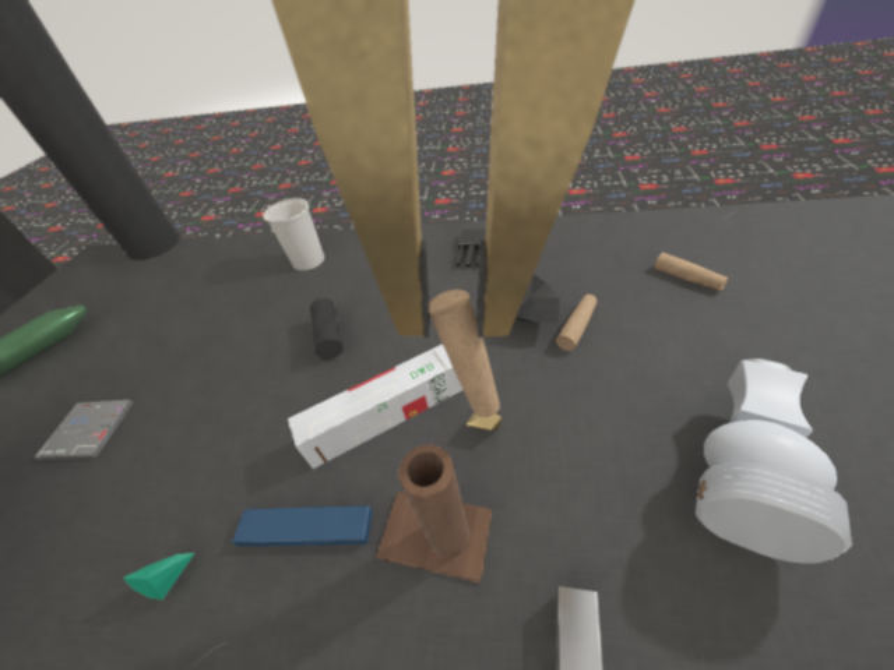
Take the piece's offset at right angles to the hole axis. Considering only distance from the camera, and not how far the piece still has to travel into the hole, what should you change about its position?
Move it closer to the camera

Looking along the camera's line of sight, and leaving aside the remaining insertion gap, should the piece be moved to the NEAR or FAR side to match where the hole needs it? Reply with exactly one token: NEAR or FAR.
NEAR

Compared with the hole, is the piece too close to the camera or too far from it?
Too far

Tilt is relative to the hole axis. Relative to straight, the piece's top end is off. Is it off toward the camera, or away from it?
away

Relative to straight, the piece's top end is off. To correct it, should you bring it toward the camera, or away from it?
toward

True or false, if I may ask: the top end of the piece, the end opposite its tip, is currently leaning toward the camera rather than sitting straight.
False

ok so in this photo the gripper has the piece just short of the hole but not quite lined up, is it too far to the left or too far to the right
too far to the right

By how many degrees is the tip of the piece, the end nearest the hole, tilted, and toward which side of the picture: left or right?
8° to the right

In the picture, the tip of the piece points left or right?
right
